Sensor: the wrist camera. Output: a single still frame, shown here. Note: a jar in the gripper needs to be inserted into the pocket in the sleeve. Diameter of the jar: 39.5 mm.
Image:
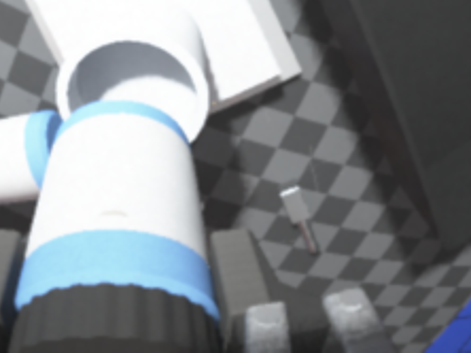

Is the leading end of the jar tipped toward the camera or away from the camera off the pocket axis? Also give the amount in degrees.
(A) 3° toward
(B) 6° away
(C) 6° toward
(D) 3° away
C
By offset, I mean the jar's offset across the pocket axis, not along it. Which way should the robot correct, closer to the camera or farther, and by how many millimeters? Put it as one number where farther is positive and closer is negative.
-12 mm
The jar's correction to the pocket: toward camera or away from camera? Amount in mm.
Toward camera, 12 mm.
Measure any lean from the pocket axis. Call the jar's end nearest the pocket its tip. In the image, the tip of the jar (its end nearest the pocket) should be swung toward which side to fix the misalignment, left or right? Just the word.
right
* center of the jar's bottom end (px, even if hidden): [122, 150]
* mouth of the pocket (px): [131, 101]
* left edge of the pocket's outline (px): [67, 82]
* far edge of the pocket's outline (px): [116, 153]
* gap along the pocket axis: 11 mm
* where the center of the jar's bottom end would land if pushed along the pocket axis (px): [126, 133]
